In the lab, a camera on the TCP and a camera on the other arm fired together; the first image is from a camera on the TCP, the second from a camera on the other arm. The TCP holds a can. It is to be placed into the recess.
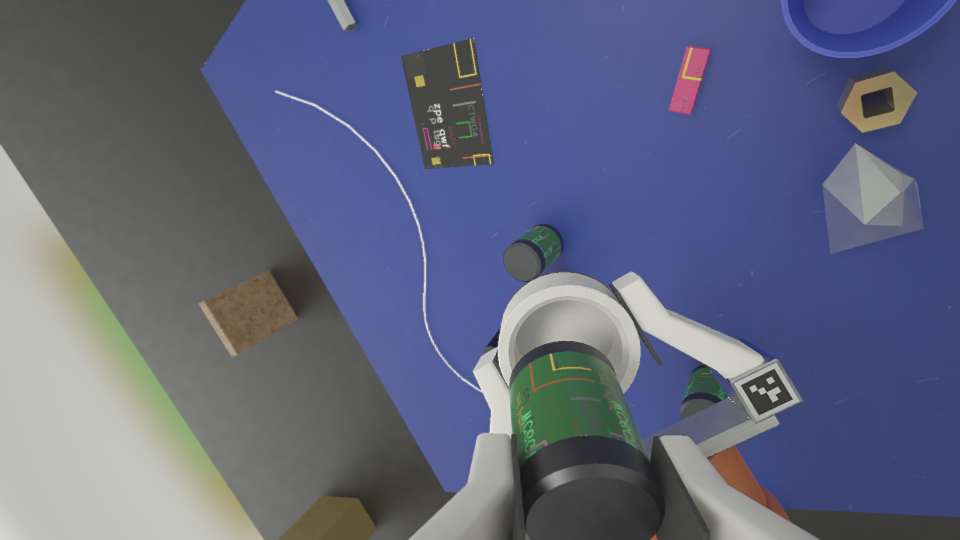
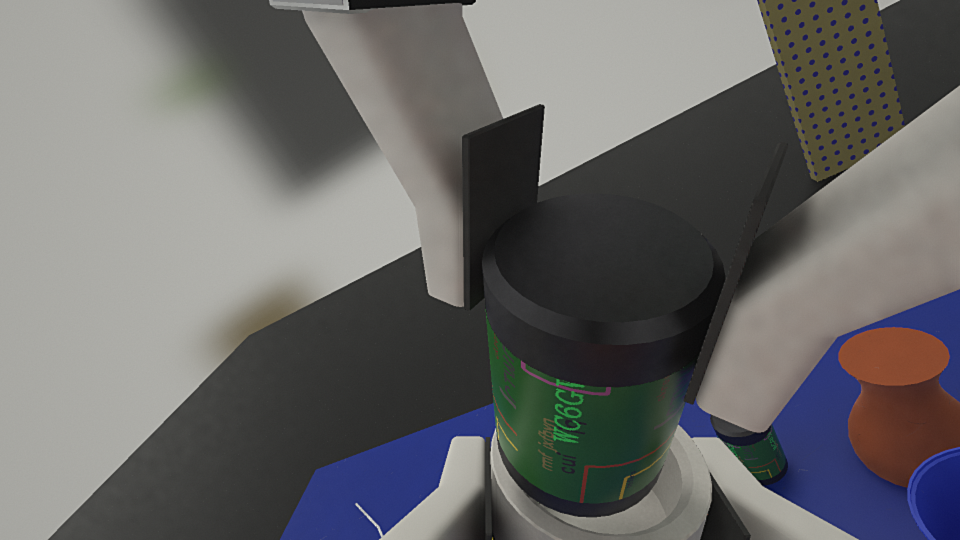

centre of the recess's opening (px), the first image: [568, 353]
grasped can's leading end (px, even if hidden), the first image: [561, 380]
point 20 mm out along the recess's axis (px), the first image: [573, 377]
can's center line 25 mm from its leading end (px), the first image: [573, 436]
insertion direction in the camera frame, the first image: [0.10, -0.21, 0.97]
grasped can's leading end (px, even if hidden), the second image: [577, 437]
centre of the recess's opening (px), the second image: [596, 452]
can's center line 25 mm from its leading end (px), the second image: [585, 365]
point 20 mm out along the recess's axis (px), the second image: [605, 385]
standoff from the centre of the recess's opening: 8.7 mm
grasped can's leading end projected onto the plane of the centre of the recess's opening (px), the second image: [574, 465]
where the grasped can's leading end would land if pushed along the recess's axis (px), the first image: [559, 370]

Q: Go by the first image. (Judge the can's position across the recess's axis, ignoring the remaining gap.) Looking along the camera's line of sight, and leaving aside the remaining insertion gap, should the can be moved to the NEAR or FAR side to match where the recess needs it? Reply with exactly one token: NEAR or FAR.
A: NEAR

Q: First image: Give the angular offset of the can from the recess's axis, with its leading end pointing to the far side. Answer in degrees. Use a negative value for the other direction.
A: -15

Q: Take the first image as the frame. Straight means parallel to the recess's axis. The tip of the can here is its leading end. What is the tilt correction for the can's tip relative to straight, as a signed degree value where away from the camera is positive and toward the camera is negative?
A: +15°

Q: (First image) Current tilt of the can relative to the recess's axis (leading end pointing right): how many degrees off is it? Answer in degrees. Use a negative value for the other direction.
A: -1

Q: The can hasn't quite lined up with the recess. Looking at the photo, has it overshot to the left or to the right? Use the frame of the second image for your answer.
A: It has overshot to the left.

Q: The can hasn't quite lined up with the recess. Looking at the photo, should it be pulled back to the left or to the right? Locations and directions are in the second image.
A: It should be pulled back to the right.
